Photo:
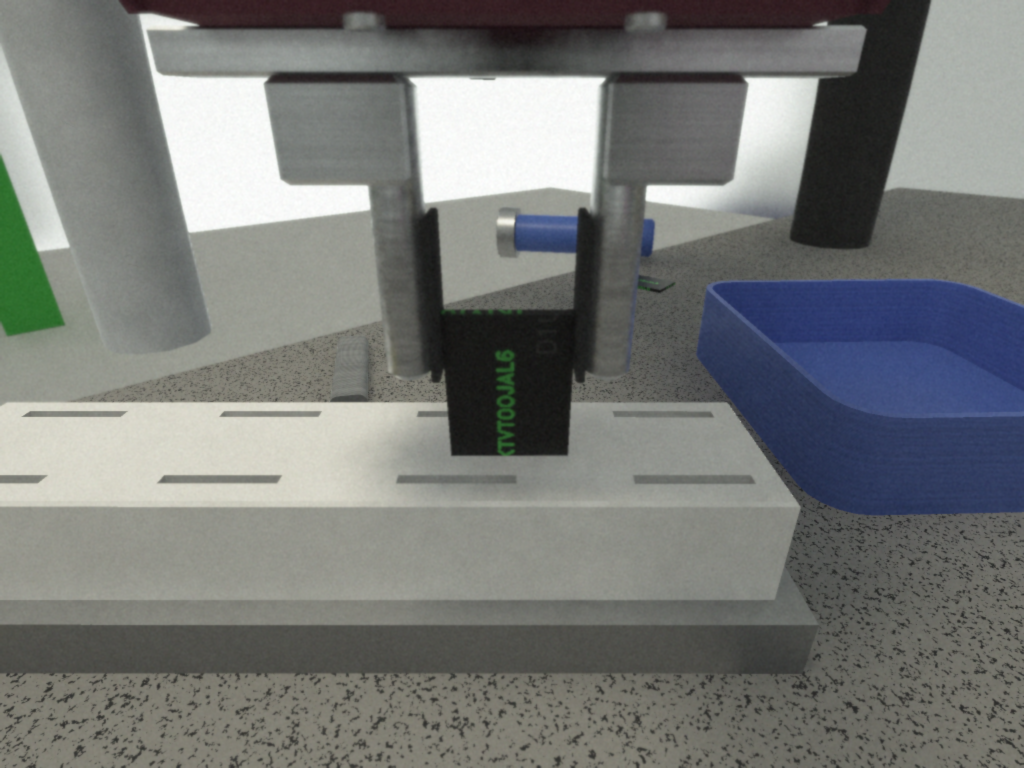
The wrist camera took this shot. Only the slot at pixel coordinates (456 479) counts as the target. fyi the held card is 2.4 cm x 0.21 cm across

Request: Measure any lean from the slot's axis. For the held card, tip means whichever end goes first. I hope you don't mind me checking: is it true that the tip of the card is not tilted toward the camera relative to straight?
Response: Yes
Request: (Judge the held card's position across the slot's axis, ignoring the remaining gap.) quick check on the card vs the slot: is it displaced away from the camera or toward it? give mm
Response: away from the camera, 0.8 mm
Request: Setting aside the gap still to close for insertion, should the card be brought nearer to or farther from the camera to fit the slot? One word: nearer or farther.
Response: nearer
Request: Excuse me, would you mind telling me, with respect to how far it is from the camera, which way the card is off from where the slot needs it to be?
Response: Too far from the camera
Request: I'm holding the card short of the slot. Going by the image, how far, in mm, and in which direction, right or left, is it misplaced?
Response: 11.1 mm, right
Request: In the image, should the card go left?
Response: Yes
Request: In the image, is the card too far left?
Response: No
